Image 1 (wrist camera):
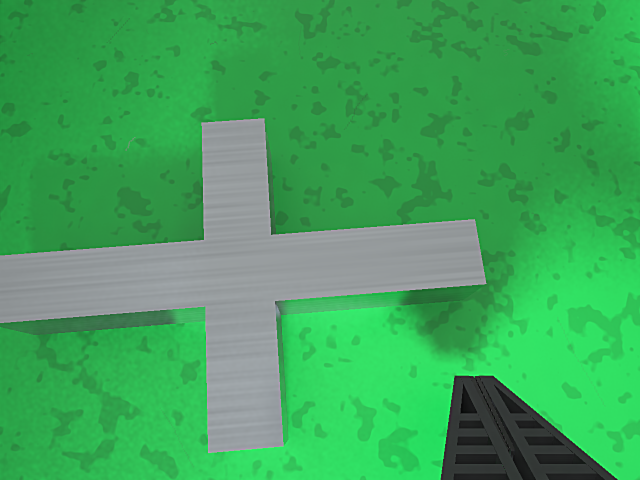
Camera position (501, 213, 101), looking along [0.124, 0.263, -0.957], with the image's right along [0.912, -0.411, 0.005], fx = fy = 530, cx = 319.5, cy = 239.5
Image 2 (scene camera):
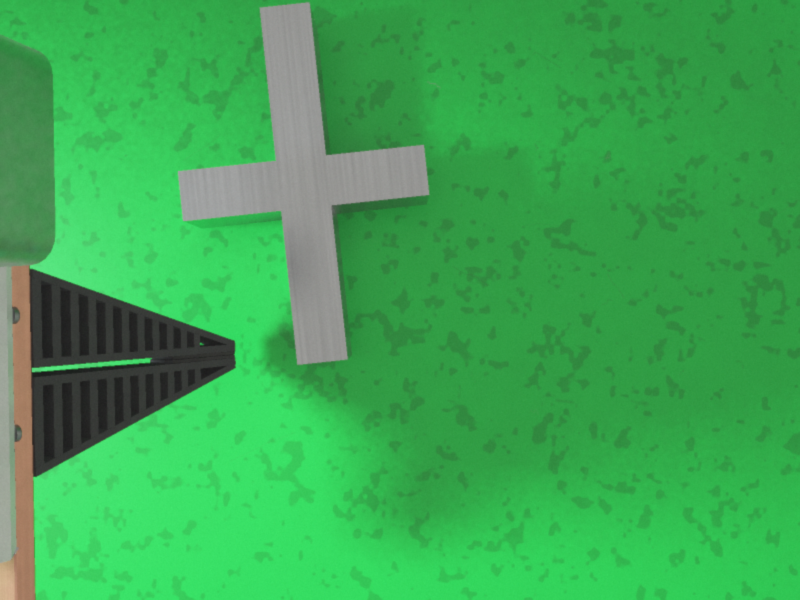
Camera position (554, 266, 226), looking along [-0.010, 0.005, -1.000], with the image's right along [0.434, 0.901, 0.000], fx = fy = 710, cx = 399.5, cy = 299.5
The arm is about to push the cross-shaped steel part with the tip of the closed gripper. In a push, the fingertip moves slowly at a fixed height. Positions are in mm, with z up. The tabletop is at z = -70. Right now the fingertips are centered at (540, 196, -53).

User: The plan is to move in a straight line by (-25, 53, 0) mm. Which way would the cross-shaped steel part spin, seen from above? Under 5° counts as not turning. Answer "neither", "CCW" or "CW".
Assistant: CCW

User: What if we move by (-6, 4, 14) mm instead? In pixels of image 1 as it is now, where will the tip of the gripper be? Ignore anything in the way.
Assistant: (457, 389)

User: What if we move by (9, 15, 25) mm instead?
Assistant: (503, 322)
